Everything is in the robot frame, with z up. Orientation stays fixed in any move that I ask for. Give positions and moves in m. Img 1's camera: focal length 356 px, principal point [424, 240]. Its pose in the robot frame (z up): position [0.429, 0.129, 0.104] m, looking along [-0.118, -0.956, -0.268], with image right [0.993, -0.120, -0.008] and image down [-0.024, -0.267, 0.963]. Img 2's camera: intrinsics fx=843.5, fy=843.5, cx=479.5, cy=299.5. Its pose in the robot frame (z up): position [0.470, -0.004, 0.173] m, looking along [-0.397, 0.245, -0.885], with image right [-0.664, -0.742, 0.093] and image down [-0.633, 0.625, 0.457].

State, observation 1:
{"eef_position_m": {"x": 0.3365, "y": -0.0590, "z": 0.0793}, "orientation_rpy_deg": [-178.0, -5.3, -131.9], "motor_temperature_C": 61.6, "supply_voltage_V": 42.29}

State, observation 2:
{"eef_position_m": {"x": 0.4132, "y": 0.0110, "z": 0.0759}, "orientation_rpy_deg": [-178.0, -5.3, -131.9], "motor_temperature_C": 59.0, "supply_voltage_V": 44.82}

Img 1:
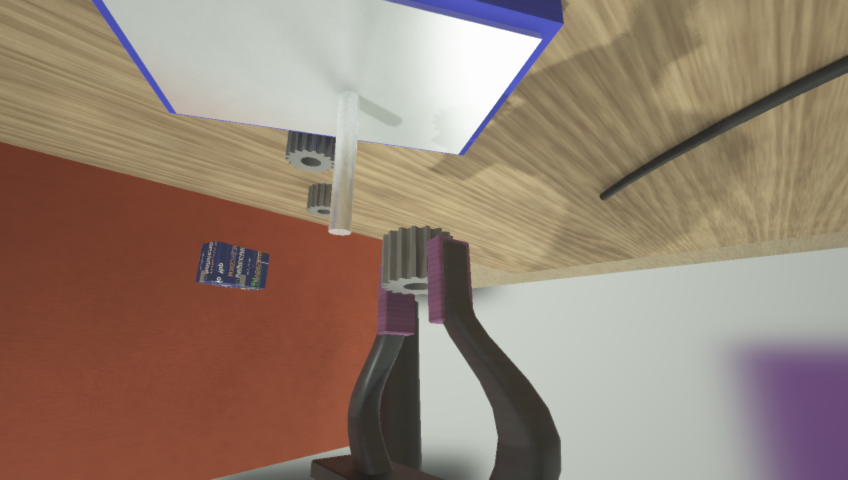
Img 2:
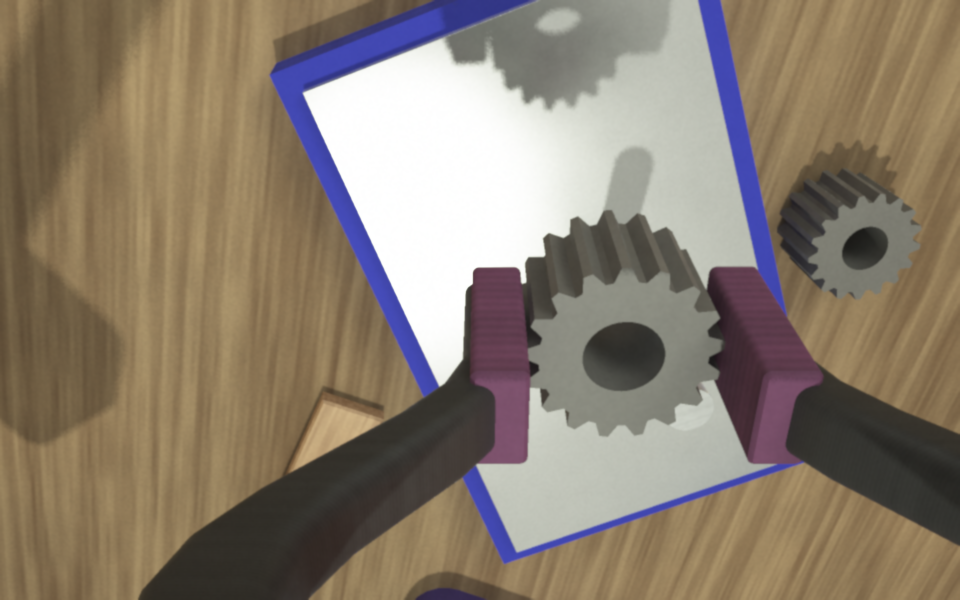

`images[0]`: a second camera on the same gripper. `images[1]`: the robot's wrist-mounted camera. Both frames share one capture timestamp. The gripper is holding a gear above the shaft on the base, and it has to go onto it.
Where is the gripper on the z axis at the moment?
0.0759

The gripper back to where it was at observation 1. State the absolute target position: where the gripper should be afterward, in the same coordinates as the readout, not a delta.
{"x": 0.3365, "y": -0.0590, "z": 0.0793}
